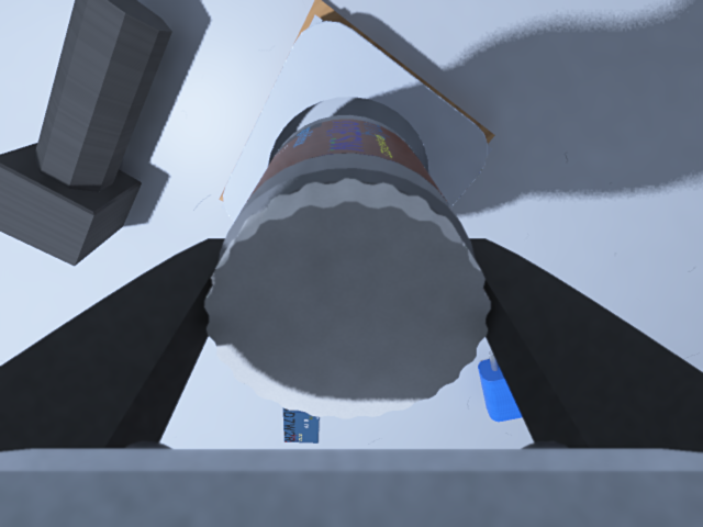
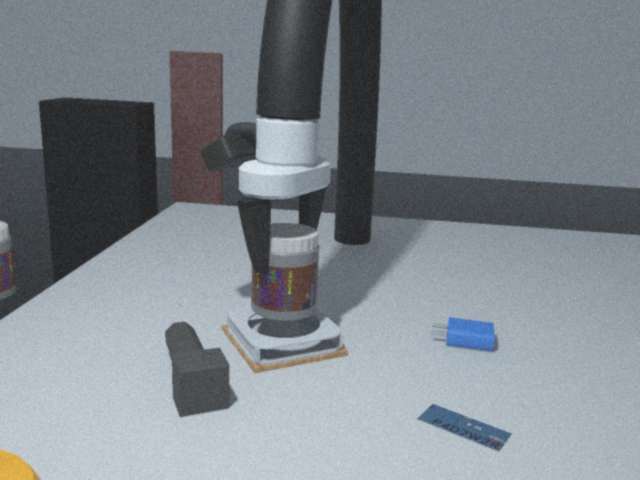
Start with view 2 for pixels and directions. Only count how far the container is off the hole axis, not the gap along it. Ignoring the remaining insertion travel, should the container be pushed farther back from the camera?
Yes.
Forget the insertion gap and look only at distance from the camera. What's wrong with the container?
Too close to the camera.
